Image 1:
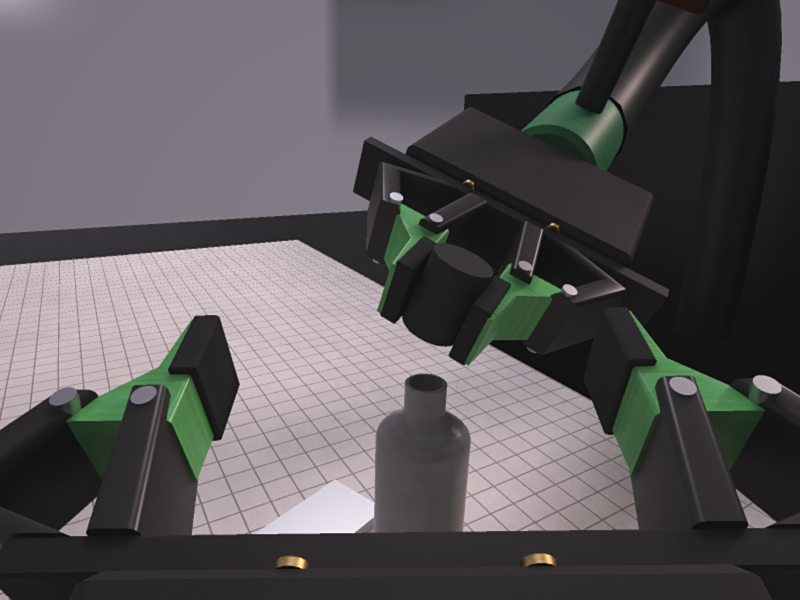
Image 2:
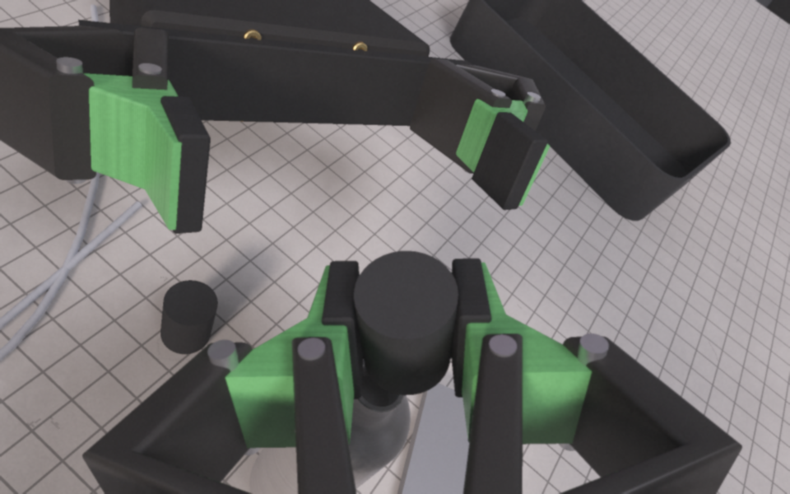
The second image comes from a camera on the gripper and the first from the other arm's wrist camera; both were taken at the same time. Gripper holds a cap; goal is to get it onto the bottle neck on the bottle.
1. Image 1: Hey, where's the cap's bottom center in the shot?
(429, 328)

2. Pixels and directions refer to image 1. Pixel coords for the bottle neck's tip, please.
(426, 382)

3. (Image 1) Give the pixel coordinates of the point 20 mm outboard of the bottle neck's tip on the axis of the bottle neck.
(429, 325)

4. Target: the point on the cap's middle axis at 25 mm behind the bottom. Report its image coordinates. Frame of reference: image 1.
(463, 260)

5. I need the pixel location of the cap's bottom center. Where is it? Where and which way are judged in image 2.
(407, 354)

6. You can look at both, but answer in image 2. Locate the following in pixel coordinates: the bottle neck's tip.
(379, 383)

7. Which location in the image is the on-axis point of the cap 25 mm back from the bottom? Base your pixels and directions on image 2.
(405, 293)

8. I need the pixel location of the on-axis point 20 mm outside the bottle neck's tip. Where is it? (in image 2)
(409, 349)

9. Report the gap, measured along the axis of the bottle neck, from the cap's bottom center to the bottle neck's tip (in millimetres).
18.9 mm

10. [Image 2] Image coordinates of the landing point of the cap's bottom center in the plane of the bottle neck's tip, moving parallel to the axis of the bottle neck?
(378, 386)

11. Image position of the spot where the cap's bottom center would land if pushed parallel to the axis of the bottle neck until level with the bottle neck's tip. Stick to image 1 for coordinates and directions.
(427, 382)

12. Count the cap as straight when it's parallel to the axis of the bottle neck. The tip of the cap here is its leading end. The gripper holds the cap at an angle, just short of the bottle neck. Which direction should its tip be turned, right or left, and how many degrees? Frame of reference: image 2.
Left, 22 degrees

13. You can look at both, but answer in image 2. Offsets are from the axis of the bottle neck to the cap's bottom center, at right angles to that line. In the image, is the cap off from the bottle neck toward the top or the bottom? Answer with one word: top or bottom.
bottom

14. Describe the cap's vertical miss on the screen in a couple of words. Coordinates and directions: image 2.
Too far down
